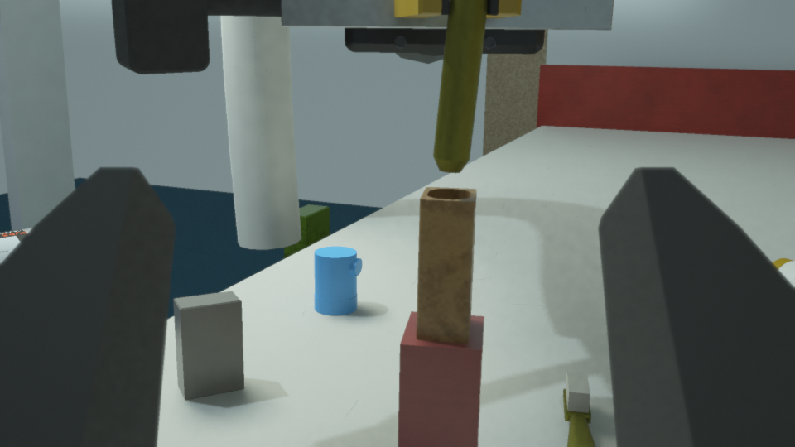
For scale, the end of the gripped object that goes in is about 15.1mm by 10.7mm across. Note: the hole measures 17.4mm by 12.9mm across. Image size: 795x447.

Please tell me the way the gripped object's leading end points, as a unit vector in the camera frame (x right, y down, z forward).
[-0.09, 0.96, 0.25]

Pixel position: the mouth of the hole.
[449, 193]

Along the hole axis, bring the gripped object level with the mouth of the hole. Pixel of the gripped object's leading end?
[449, 195]

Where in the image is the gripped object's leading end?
[450, 170]

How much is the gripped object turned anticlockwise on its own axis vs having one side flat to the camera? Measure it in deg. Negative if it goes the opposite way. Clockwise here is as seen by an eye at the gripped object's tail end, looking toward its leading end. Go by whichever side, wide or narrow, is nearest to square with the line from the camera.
-2.2

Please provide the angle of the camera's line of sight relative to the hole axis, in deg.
78.9 degrees

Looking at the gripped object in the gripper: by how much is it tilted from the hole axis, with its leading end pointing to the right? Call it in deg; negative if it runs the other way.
-4.3

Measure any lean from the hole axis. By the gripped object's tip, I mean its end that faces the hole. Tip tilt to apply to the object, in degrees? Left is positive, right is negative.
-4.3°

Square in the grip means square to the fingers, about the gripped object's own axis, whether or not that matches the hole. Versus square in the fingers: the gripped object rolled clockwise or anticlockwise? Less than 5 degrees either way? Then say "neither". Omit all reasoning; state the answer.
Clockwise
